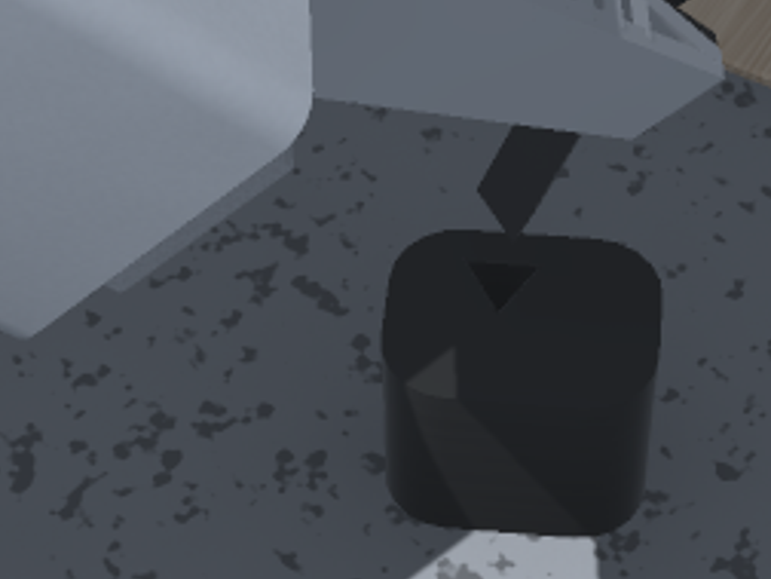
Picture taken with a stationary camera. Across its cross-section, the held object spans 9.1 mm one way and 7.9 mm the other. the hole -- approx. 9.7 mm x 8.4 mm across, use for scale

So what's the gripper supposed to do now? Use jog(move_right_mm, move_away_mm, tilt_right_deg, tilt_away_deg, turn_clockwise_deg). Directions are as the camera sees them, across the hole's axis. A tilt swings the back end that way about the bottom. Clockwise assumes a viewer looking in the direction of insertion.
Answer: jog(-0.8, -4.7, -20, 1, 10)
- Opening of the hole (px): [501, 278]
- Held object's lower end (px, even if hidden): [508, 214]
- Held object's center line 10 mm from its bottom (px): [537, 166]
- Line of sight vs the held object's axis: 44.5°
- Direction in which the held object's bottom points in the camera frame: [-0.32, 0.55, 0.78]
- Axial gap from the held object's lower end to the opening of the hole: 7.4 mm
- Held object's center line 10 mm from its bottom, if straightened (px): [510, 161]
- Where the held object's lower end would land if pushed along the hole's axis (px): [507, 251]
